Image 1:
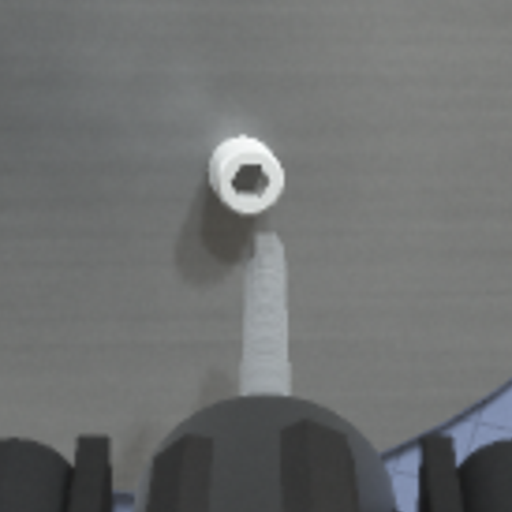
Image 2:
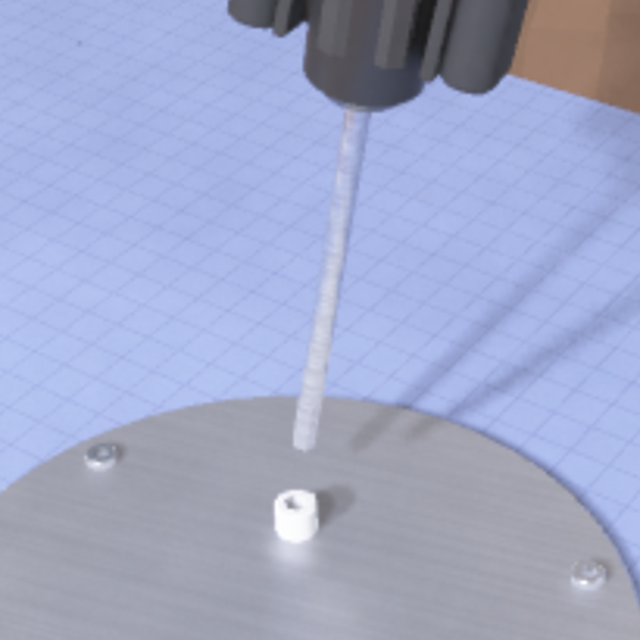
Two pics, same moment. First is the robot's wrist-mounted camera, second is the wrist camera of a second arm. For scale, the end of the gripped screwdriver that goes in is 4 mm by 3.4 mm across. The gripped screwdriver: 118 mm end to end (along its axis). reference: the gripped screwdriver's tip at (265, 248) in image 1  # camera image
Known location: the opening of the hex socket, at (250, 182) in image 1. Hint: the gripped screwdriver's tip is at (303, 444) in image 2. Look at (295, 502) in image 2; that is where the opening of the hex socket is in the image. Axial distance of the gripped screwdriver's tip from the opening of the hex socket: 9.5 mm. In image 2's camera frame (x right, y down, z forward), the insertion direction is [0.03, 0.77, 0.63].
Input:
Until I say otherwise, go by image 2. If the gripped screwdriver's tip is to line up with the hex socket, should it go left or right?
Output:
Left
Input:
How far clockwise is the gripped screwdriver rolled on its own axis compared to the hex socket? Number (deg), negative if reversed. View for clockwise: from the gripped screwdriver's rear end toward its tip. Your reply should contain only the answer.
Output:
-2
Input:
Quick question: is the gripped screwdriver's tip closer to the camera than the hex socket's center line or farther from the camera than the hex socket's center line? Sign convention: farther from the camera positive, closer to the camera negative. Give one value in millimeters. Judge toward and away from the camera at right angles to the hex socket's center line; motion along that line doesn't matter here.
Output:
4.4
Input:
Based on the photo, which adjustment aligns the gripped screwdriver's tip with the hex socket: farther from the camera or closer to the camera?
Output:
Closer
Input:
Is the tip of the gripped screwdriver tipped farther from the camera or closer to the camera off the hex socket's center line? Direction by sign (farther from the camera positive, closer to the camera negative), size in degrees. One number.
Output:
4
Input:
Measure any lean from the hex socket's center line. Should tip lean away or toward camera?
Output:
toward
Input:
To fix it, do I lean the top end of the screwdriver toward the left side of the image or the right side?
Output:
Left side
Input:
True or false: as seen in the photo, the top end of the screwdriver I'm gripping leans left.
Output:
False
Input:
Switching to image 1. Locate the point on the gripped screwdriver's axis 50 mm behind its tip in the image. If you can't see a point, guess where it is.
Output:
(265, 403)
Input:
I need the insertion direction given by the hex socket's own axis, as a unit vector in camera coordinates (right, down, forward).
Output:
[-0.17, -0.39, 0.90]
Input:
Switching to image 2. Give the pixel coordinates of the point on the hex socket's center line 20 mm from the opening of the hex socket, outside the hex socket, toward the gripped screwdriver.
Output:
(290, 413)
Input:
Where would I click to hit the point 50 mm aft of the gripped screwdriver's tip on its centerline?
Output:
(341, 211)
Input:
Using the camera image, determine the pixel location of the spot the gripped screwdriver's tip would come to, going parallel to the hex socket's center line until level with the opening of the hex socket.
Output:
(305, 485)
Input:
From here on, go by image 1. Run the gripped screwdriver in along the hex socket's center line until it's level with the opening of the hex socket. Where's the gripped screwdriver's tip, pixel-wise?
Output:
(250, 226)
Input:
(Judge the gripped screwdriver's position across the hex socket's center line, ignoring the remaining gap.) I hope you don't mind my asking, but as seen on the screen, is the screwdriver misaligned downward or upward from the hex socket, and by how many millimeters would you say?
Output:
Downward, 4.8 mm
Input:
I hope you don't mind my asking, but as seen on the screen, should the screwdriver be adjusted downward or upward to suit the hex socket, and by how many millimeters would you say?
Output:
Upward, 4.8 mm
